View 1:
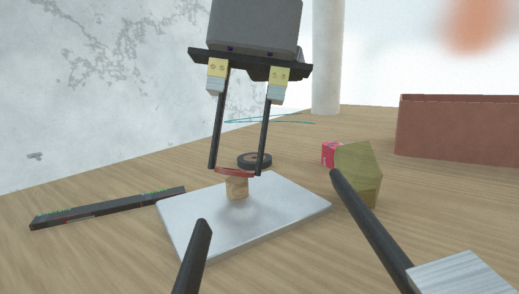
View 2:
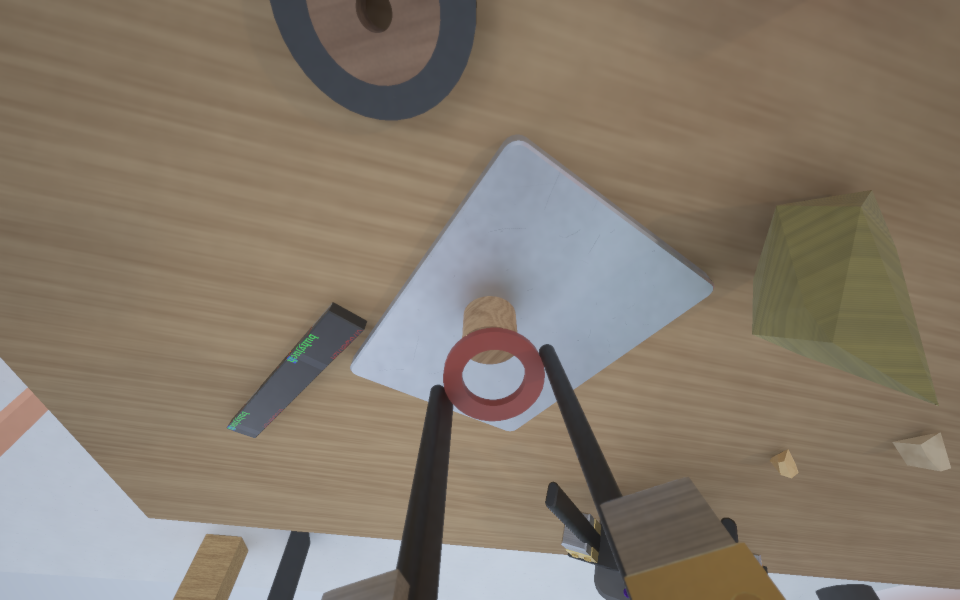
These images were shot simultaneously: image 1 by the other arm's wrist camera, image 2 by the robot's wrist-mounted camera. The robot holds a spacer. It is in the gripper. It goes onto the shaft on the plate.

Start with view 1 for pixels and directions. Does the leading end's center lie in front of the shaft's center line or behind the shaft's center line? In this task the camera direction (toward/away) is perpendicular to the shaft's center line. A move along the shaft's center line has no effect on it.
in front
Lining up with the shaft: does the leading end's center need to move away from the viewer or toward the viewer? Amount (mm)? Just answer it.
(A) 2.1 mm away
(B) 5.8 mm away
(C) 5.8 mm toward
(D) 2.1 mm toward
B
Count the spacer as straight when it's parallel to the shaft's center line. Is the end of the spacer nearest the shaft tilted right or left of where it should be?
left
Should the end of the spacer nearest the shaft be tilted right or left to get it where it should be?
right
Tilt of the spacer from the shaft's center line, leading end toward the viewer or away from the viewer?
toward
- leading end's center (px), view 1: (234, 174)
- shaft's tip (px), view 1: (236, 179)
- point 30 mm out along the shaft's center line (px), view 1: (234, 148)
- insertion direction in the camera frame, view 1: [0.03, 0.96, 0.29]
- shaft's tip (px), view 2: (490, 346)
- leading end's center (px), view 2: (493, 372)
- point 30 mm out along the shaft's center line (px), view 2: (491, 418)
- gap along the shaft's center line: 7.7 mm
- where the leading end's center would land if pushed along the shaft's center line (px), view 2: (493, 356)
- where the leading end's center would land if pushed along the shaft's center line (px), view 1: (234, 182)
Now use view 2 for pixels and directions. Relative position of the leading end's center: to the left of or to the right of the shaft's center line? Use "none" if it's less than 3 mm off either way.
none
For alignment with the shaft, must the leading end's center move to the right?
no
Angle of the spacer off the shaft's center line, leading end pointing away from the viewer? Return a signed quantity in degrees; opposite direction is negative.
22
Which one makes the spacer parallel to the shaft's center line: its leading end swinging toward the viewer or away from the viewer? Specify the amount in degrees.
toward, 22 degrees
